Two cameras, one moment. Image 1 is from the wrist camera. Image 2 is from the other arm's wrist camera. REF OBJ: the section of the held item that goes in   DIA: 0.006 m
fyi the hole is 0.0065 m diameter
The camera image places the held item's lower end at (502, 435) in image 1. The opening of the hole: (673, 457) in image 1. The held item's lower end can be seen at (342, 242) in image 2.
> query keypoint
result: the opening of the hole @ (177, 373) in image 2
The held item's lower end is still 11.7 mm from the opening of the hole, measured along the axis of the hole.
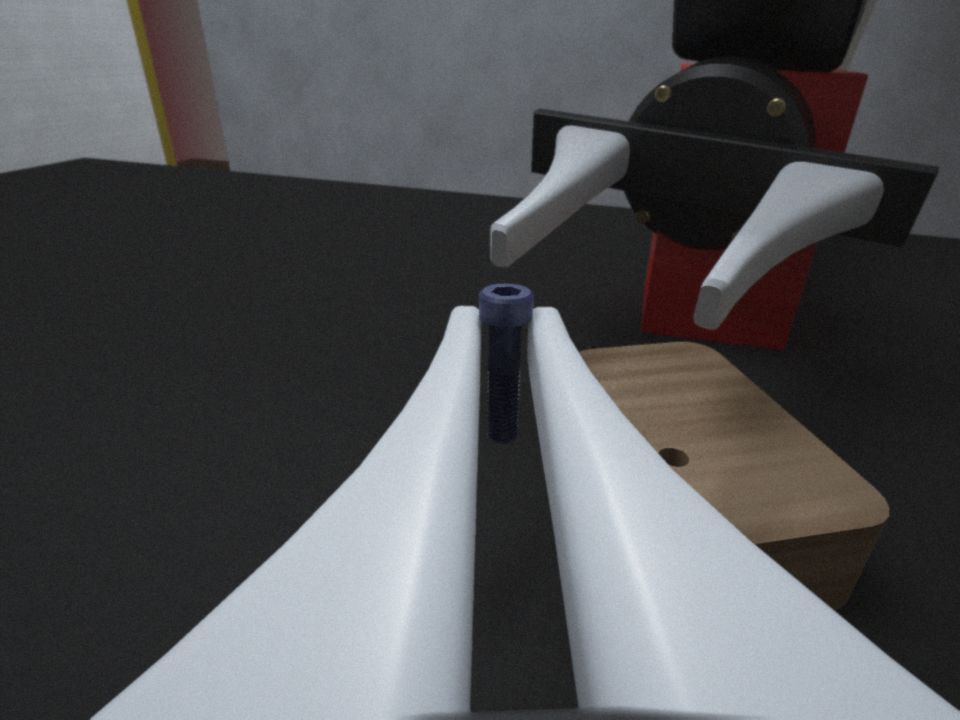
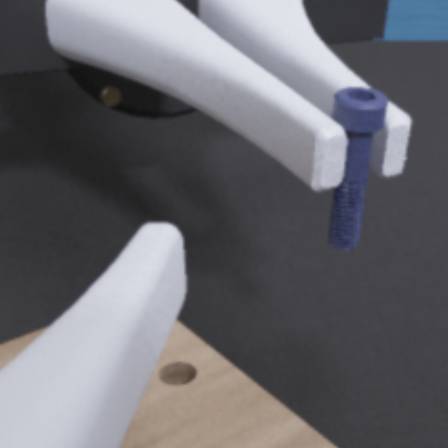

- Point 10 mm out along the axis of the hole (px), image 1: (682, 418)
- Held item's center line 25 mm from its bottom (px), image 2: (358, 118)
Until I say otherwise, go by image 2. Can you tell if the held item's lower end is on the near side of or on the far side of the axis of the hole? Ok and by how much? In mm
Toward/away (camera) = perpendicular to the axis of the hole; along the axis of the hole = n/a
Far side, 25.7 mm
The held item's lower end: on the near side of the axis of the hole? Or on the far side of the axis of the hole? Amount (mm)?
Far side, 25.7 mm
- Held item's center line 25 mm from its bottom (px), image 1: (505, 313)
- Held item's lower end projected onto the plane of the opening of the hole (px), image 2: (338, 294)
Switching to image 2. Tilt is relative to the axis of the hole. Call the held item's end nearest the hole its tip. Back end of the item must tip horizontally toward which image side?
Left
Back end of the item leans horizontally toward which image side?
Right
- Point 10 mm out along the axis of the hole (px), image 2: (175, 324)
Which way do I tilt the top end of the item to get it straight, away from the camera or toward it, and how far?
Away from the camera, 3 degrees
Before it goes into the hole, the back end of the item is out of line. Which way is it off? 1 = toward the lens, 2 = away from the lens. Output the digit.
1
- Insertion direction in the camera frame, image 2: [-0.06, 0.84, 0.54]
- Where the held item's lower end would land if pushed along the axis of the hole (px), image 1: (500, 482)
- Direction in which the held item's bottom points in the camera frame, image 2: [-0.10, 0.81, 0.58]
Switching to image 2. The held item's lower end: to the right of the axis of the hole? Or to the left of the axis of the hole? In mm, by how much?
Right, 28.6 mm
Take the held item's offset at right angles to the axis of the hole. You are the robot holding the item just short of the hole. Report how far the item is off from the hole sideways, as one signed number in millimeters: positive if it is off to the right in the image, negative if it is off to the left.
+28.6 mm
